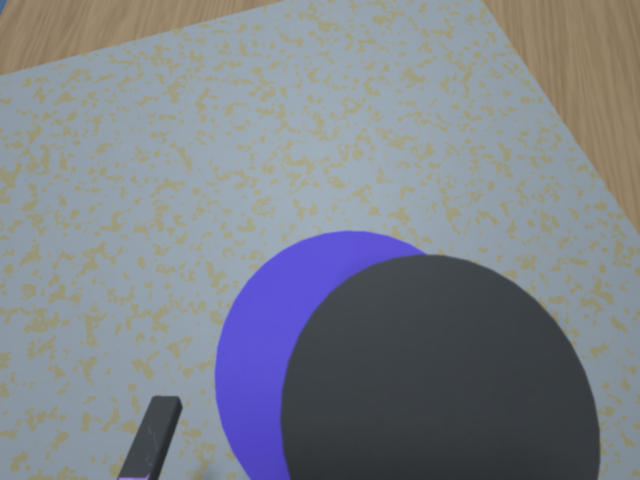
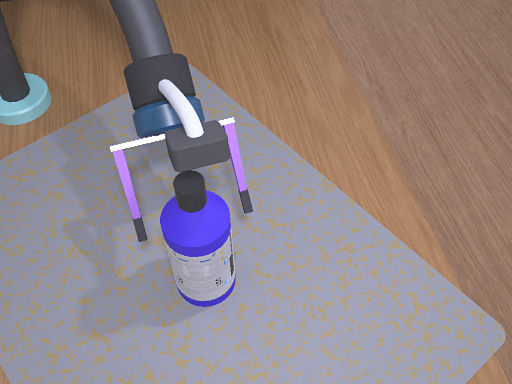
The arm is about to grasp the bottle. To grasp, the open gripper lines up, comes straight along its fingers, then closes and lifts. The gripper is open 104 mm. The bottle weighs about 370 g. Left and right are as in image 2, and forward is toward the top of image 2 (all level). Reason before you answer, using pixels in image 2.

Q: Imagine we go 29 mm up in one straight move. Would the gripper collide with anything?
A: Path of the gripper's tip: [196, 226] to [194, 210]
Height above the table: 88 mm to 117 mm
Nothing is in the way.
Answer: No
